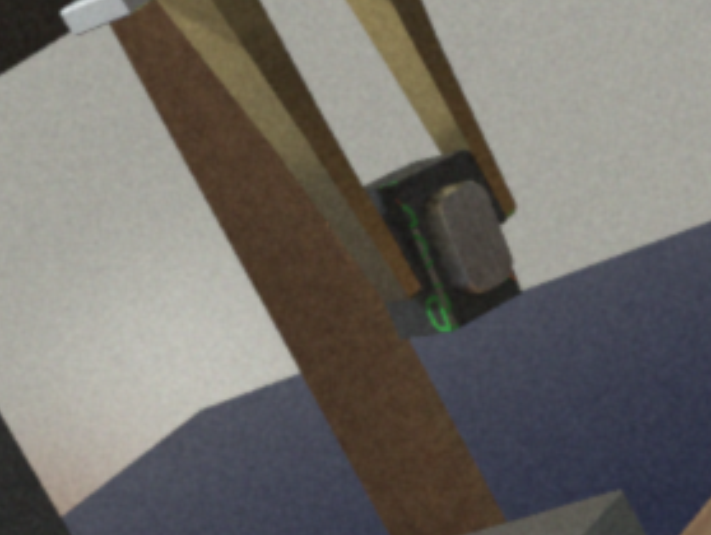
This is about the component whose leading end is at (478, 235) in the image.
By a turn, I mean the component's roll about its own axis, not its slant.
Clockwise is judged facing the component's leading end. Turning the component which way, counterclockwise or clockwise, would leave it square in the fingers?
Counterclockwise
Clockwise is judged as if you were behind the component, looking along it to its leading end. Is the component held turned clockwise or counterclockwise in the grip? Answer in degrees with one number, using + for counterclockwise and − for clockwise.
10.3
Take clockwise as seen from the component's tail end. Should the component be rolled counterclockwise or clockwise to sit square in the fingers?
Clockwise
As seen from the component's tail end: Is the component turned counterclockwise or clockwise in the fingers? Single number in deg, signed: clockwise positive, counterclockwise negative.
-10.3
